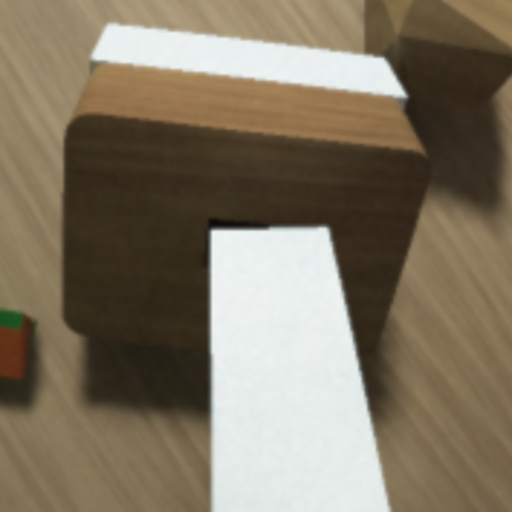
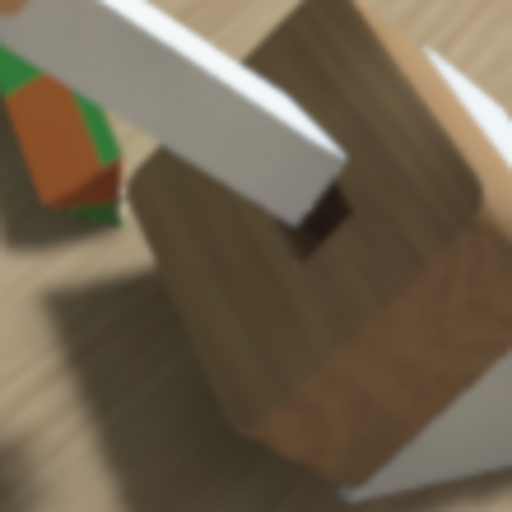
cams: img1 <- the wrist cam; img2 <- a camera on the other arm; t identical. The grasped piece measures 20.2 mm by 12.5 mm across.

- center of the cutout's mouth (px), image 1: [258, 251]
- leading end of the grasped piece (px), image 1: [268, 255]
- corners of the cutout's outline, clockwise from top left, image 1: [209, 218], [317, 228], [305, 282], [201, 272]
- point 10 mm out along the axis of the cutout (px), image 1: [261, 283]
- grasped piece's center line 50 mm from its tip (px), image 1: [293, 491]
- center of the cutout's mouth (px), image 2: [302, 202]
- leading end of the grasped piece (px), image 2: [292, 162]
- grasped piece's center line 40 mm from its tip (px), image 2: [105, 41]
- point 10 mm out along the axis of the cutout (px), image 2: [260, 173]
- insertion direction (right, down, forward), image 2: [0.66, 0.54, 0.53]
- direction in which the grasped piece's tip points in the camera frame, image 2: [0.68, 0.50, 0.54]
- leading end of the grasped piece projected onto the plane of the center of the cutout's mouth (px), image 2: [324, 185]
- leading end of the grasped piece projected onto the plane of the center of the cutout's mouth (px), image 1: [266, 232]

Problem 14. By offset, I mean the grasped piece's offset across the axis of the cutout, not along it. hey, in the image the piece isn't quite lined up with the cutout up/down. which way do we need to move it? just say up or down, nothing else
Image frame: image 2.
down

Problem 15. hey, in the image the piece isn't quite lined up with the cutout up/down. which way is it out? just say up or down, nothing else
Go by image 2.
up

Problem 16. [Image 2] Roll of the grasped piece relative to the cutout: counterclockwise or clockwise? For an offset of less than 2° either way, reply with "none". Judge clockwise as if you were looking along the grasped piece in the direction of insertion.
counterclockwise

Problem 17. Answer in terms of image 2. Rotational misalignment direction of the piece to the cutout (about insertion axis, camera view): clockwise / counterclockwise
counterclockwise

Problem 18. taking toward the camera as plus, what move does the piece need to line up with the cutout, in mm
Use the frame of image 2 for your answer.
-2.0 mm

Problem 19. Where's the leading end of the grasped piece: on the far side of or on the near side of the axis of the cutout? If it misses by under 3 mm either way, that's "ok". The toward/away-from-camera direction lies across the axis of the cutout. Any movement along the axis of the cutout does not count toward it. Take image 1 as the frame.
near side
